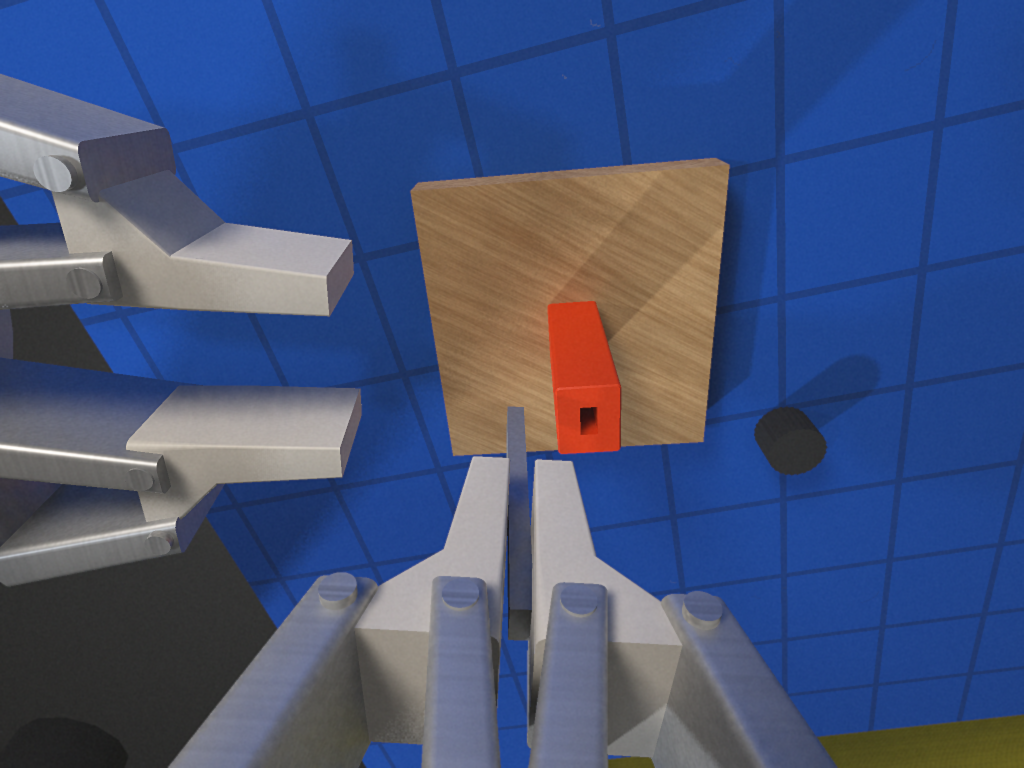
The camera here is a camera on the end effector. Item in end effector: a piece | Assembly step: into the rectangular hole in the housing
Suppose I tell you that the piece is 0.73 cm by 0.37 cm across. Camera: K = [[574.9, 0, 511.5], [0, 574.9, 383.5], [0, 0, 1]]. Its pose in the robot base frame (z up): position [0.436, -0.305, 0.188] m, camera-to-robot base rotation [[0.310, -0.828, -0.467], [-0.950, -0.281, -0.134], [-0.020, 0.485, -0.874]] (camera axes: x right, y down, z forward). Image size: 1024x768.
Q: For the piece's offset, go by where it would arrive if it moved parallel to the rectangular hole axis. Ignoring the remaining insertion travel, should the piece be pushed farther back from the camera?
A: Yes.
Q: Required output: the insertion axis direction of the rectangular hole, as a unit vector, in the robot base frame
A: [0.00, 0.00, -1.00]
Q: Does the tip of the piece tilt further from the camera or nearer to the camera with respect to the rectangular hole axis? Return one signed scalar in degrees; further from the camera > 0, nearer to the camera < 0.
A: -3
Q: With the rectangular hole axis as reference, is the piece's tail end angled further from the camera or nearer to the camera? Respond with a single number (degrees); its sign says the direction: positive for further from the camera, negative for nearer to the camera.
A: +3
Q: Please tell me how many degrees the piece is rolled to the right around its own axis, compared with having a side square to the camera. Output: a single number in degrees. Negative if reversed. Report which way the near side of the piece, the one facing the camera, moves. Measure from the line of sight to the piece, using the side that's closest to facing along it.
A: +4
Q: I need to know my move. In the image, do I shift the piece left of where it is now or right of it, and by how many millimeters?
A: Right of it, 17 mm
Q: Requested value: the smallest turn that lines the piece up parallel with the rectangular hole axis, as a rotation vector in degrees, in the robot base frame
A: [-3, 2, 0]
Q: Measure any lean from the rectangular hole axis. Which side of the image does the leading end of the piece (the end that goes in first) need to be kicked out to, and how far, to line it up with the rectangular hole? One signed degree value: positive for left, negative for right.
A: -2°
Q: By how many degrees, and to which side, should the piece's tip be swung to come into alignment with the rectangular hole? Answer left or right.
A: 2 degrees, right
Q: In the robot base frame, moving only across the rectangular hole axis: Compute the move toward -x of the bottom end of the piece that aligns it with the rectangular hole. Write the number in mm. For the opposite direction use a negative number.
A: -1
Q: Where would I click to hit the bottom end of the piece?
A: (514, 420)
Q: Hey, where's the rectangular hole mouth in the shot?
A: (588, 421)
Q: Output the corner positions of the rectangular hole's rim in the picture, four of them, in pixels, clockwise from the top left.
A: (579, 407), (597, 406), (597, 434), (580, 435)
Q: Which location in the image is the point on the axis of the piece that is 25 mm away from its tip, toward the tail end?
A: (517, 496)
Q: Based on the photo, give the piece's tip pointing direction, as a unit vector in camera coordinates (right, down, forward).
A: [-0.01, -0.53, 0.85]
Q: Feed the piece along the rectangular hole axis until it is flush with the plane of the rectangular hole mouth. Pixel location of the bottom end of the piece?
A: (515, 401)
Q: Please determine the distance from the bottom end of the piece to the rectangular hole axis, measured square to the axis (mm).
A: 19
